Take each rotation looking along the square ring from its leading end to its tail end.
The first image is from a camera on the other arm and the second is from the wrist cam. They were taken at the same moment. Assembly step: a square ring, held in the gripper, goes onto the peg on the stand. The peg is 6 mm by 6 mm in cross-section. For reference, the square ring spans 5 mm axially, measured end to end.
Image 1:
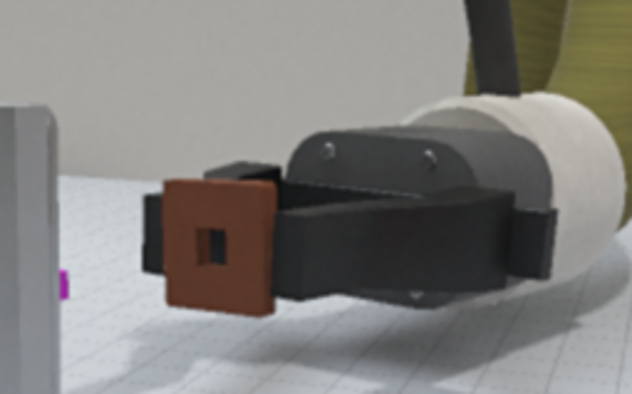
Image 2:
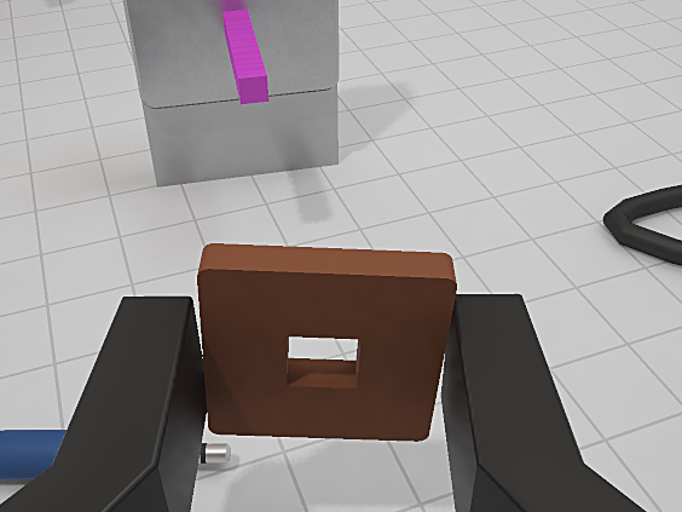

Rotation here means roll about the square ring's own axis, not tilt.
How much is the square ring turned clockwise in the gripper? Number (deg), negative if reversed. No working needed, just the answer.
-4
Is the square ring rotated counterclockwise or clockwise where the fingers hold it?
counterclockwise
